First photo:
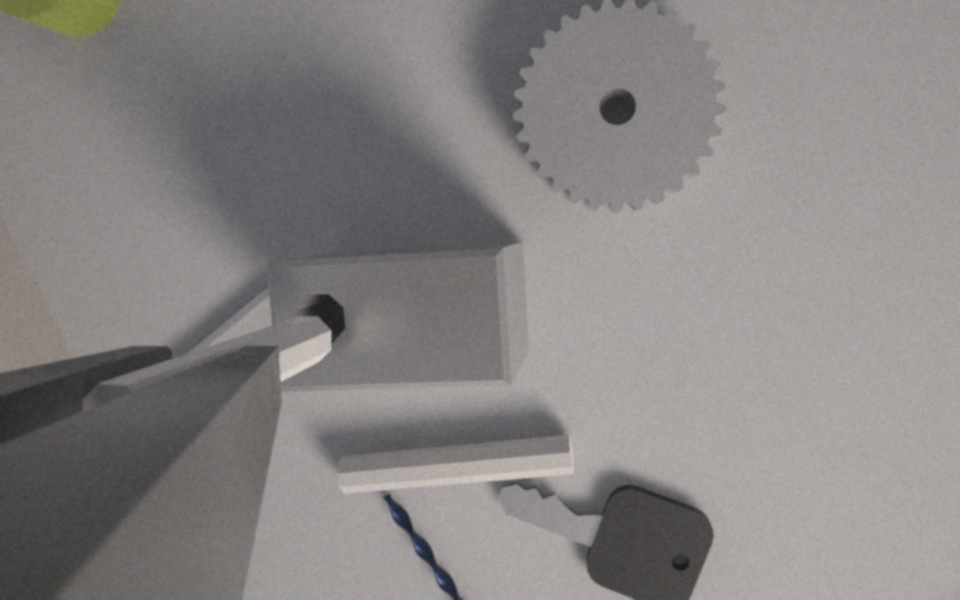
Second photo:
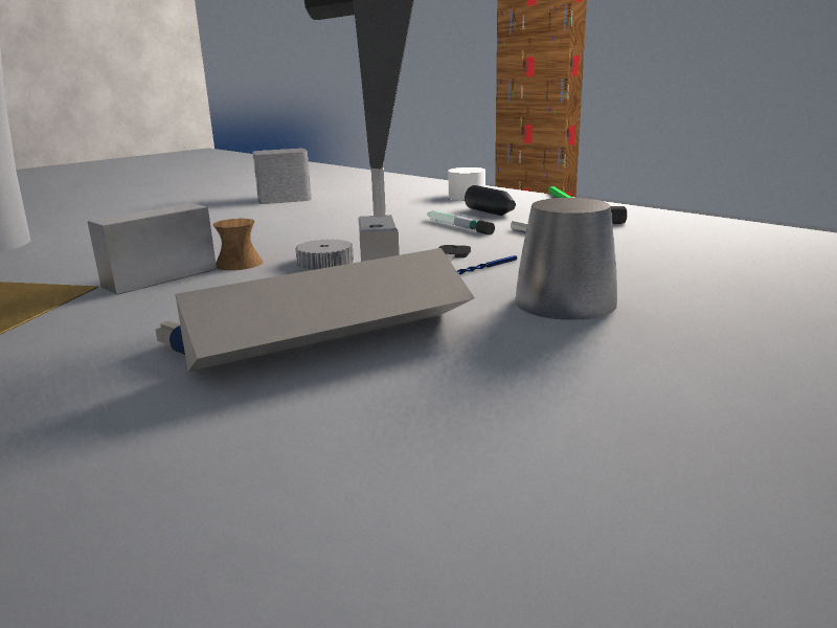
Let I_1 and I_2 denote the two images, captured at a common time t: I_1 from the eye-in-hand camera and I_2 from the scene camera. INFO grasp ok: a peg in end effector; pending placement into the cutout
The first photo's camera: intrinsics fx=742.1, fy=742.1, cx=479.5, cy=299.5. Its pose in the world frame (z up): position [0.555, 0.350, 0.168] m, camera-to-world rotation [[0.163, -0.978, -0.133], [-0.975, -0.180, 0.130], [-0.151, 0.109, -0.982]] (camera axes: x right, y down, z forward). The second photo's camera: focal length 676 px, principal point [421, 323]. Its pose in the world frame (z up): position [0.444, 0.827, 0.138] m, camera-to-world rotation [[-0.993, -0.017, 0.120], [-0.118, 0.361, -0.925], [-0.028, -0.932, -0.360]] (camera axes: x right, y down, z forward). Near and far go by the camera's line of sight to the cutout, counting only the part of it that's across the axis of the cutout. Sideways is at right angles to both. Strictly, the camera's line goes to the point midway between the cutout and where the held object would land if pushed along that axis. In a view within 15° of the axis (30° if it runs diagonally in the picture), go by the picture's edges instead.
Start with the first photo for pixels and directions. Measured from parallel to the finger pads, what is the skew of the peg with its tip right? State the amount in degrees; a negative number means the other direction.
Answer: 9

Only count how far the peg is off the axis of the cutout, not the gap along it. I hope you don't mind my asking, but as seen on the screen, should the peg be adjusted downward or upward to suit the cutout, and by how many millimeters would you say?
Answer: Upward, 3 mm

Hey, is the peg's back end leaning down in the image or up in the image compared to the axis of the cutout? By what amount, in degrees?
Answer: 0°

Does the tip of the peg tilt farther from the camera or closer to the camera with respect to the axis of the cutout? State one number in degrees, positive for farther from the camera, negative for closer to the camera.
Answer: 0
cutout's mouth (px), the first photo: [320, 319]
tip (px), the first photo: [309, 339]
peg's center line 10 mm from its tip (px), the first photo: [286, 348]
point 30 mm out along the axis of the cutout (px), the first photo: [245, 346]
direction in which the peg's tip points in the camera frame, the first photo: [0.15, -0.11, 0.98]
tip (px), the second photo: [379, 215]
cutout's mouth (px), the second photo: [376, 226]
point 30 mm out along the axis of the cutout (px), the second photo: [373, 180]
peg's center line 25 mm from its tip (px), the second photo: [377, 177]
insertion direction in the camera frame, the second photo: [0.03, 0.93, 0.36]
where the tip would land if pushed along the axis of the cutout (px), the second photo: [380, 225]
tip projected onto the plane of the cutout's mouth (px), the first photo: [322, 333]
